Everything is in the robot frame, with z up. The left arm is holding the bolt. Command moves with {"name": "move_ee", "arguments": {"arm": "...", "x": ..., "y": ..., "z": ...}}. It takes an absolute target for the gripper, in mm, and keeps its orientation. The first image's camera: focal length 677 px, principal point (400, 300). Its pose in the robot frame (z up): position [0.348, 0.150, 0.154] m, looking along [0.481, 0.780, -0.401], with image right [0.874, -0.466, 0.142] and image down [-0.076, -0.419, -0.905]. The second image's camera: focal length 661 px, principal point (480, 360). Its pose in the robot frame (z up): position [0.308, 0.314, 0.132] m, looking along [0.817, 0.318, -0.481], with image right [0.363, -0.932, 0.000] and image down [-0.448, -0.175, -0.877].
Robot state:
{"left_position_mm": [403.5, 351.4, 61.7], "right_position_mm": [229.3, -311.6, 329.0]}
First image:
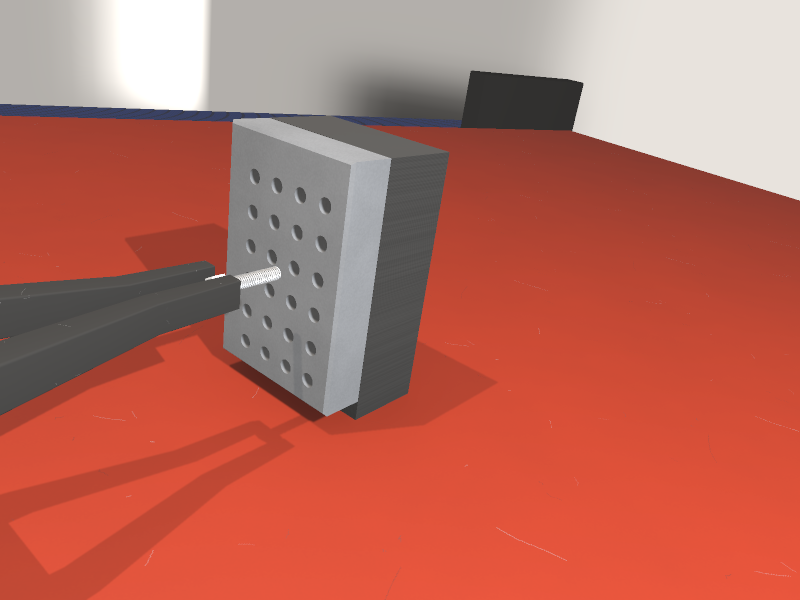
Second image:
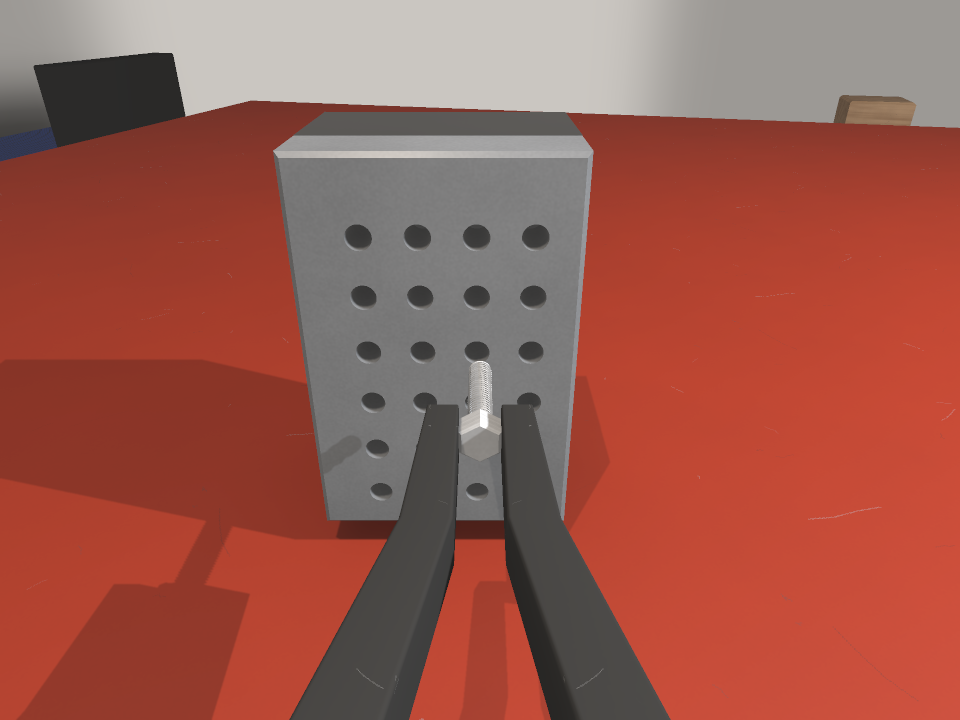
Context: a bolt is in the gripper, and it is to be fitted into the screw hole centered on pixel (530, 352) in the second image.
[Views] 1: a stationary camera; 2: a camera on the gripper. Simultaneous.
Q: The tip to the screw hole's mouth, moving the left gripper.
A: {"name": "move_ee", "arguments": {"arm": "left", "x": 415.8, "y": 343.6, "z": 61.4}}
